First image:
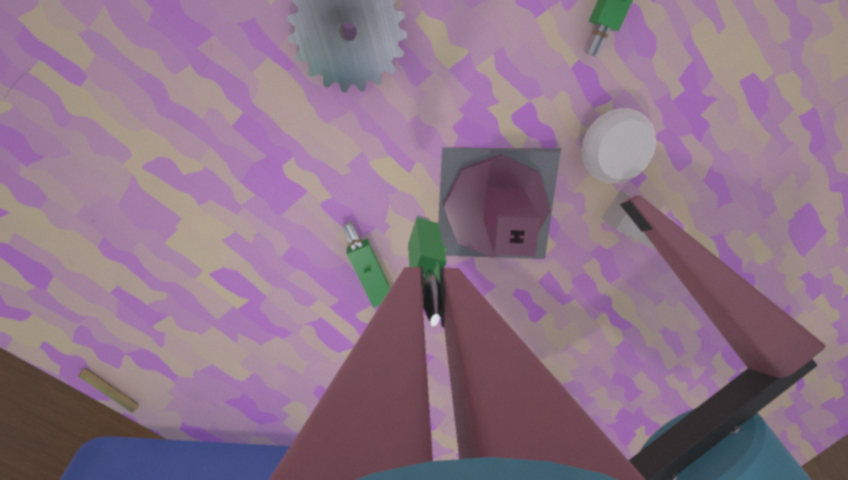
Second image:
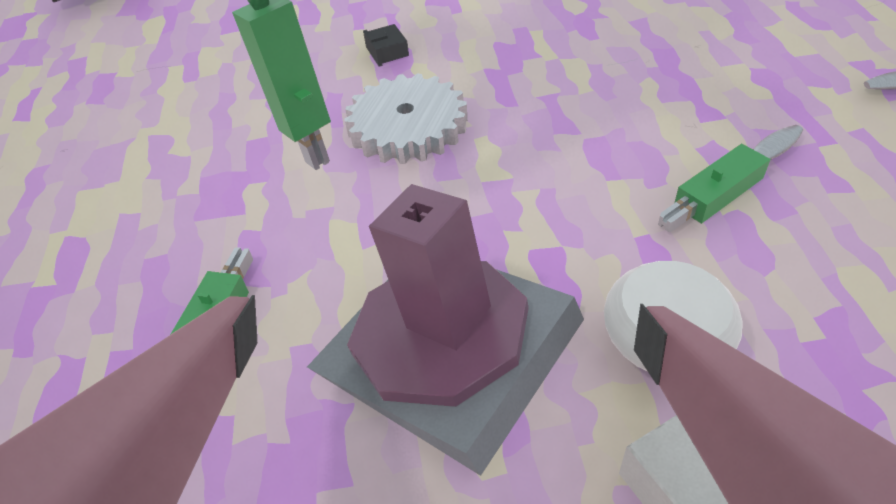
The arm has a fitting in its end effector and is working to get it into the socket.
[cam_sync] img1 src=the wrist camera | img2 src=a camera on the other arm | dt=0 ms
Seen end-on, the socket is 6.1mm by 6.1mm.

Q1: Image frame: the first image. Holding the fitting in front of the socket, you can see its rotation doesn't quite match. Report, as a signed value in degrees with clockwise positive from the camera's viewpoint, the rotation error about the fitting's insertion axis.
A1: +14.5 degrees
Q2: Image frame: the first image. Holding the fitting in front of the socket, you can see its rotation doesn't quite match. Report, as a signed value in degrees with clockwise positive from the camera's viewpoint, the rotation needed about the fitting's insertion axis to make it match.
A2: -14.5 degrees
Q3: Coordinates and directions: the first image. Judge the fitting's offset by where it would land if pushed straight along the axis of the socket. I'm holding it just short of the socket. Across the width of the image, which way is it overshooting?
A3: To the left.
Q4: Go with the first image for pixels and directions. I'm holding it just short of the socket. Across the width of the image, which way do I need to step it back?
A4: To the right.
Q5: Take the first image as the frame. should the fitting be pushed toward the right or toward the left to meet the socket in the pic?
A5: toward the right
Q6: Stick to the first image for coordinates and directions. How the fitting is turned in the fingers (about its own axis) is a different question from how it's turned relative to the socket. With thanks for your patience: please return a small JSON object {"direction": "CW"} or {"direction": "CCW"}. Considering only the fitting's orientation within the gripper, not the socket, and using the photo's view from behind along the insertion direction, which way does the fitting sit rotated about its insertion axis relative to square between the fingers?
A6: {"direction": "CW"}
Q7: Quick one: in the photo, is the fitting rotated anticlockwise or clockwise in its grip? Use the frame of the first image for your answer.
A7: It's rotated clockwise in its grip.
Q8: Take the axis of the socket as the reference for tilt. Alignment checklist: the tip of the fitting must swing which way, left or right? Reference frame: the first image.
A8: right
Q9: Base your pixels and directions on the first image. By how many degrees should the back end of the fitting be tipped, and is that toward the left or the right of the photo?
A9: 3.1°, toward the left.
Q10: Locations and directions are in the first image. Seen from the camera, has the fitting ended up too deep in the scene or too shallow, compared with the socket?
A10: Too shallow
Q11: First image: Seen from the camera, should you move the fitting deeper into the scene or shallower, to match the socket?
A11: Deeper
